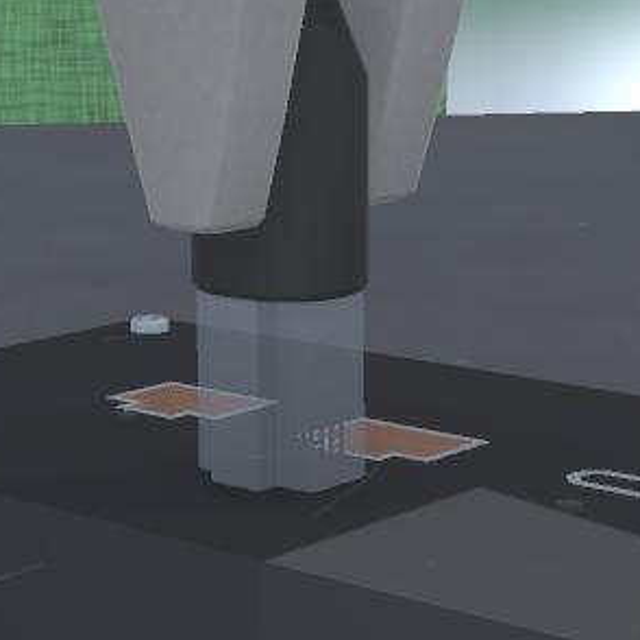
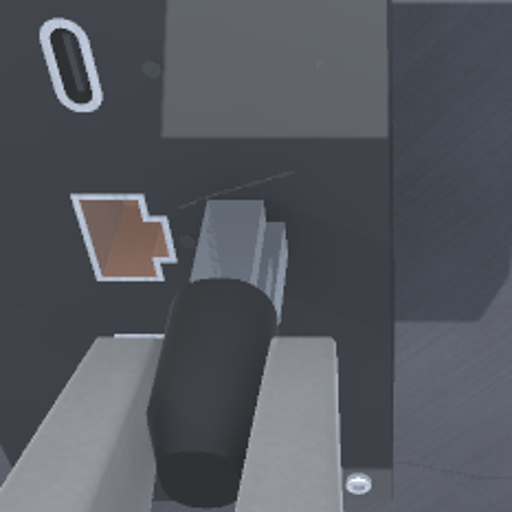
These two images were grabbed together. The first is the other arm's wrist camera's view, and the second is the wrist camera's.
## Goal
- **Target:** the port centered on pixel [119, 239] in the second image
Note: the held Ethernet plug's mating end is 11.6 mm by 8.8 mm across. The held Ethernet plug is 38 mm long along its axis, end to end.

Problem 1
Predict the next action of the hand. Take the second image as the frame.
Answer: Move the held Ethernet plug 14.1 mm to the left and 5.7 mm further from the camera. Then slide it straight in.
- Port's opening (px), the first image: (393, 439)
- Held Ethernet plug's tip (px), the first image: (281, 474)
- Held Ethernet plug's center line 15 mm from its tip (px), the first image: (279, 288)
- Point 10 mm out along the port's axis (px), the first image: (393, 322)
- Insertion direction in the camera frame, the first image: [0.02, 0.98, 0.18]
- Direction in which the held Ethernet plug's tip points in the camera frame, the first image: [0.02, 0.98, 0.18]
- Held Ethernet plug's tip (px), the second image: (241, 236)
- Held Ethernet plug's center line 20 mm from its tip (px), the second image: (221, 352)
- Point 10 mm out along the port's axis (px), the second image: (102, 294)
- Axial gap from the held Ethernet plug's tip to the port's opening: 0.2 mm
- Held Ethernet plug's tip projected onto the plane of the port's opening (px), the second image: (241, 236)
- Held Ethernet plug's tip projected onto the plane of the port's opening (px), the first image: (281, 475)
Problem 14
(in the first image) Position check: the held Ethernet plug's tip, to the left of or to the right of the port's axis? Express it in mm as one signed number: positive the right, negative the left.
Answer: -9.2
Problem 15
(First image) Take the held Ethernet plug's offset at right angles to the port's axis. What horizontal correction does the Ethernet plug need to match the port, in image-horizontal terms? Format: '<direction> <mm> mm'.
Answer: right 9.2 mm
